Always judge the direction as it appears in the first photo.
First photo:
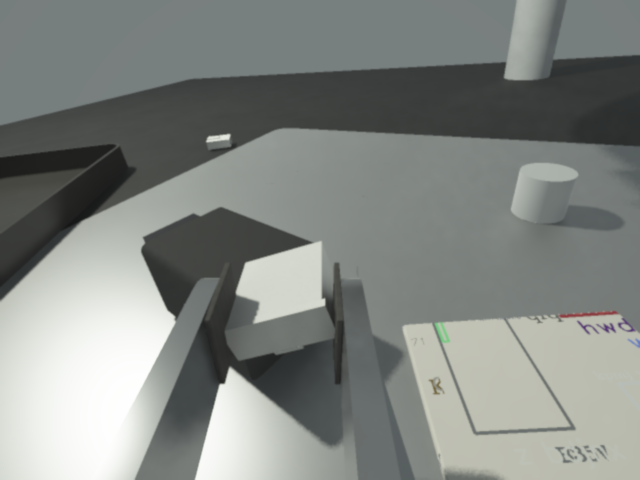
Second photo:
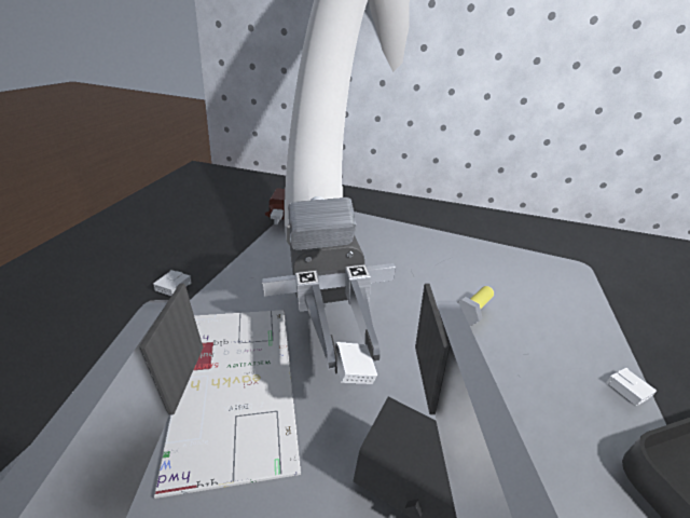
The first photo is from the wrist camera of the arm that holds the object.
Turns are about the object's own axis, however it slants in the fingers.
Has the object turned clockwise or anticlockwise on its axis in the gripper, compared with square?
anticlockwise
